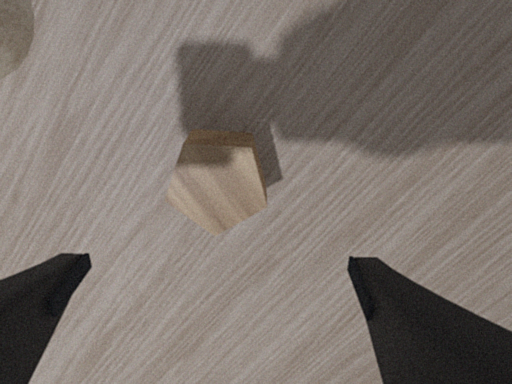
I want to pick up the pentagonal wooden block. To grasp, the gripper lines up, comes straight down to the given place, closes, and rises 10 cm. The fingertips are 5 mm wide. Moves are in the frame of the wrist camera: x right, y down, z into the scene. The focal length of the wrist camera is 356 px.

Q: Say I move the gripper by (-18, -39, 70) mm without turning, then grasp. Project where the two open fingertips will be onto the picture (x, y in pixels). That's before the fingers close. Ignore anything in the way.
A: (121, 150) and (272, 152)

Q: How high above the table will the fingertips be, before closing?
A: 9 mm

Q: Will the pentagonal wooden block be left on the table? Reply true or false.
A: false
